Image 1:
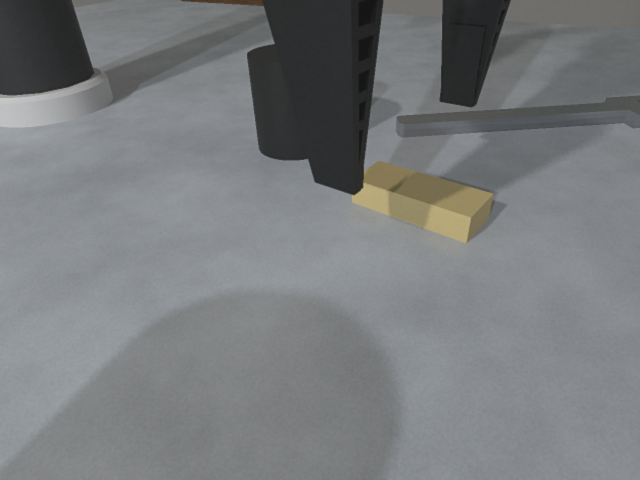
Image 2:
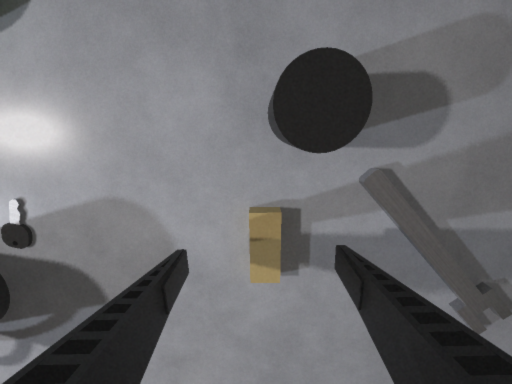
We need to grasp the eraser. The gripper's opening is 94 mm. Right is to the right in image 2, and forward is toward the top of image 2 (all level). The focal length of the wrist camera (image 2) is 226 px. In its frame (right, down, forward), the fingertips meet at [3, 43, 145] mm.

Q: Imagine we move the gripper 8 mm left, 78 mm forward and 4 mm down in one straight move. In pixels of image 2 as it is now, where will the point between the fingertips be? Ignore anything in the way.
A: [247, 133]

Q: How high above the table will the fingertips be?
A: 31 mm

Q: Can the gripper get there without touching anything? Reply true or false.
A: false
